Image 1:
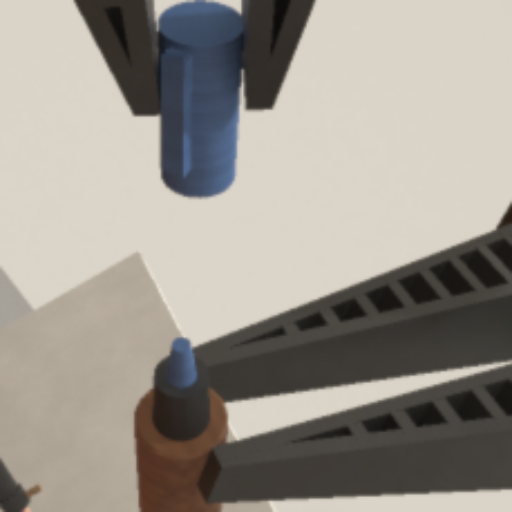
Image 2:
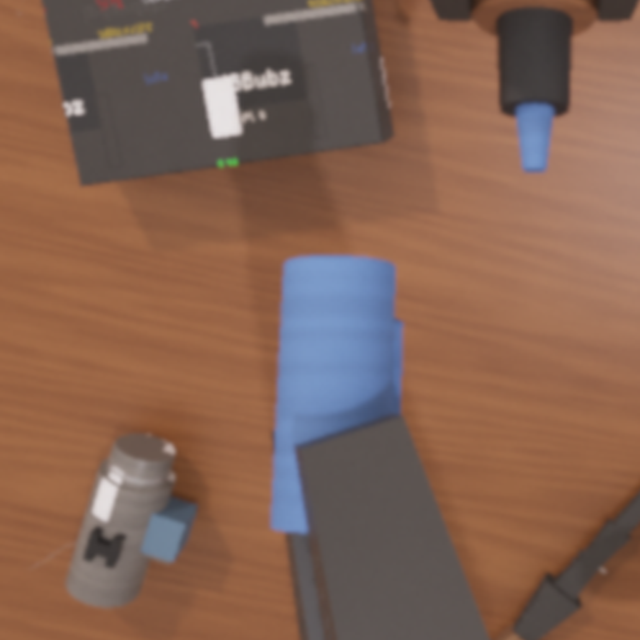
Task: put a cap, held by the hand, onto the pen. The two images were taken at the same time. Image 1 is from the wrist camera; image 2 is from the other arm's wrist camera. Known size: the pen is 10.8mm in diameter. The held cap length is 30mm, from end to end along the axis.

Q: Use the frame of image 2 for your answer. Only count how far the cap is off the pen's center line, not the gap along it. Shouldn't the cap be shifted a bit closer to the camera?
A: No

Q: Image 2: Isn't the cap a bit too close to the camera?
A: Yes

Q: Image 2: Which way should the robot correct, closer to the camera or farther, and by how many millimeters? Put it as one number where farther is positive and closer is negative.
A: +11.0 mm

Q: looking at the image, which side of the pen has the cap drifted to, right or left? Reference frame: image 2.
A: left
